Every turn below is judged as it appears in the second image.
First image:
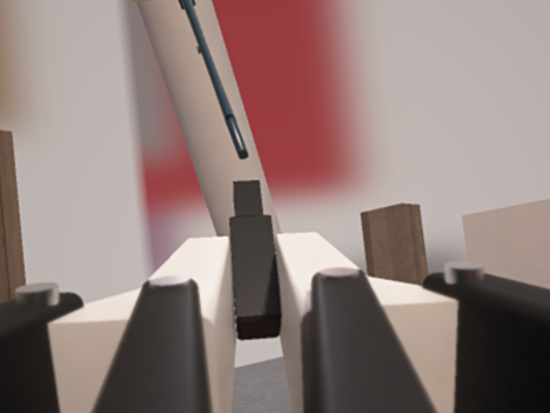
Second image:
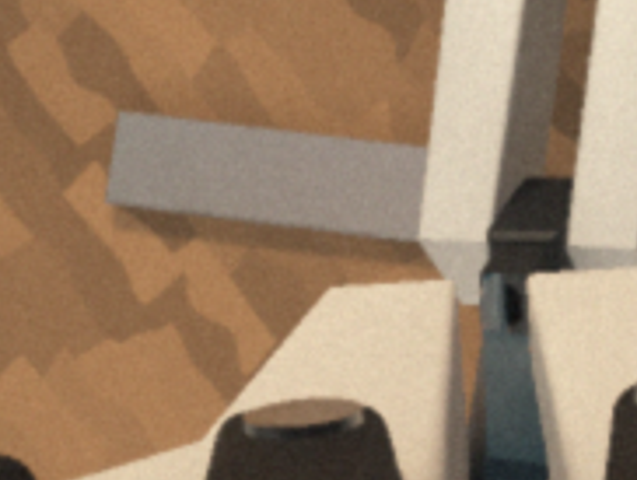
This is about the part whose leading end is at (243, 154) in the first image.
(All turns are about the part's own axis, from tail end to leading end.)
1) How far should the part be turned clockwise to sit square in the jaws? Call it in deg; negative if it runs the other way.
-13
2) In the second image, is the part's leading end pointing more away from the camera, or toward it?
away
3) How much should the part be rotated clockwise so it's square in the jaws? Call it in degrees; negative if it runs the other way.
-13
